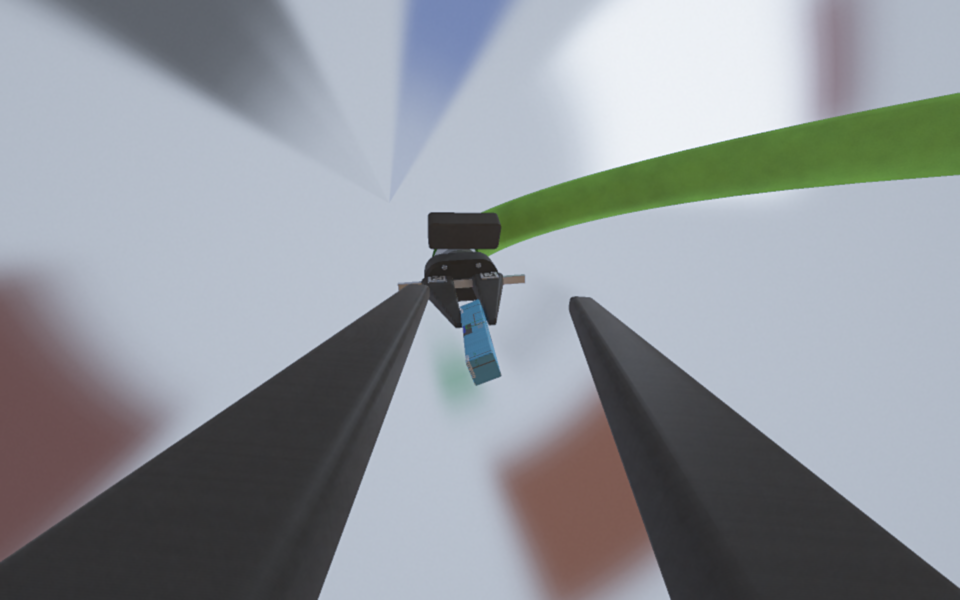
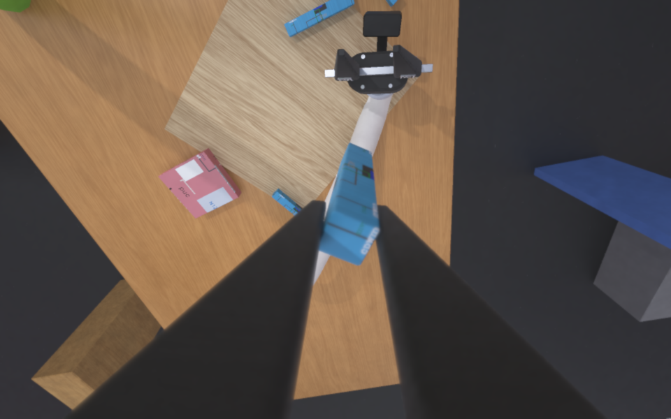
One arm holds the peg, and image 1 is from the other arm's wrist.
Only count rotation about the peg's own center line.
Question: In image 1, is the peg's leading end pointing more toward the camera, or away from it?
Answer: Toward

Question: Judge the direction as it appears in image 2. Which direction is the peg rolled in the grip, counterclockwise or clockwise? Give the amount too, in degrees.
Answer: 18.2° clockwise

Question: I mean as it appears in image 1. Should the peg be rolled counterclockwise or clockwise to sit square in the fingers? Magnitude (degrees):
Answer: 18.2° clockwise

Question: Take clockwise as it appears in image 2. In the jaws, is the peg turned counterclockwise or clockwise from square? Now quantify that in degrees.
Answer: 18.2° clockwise
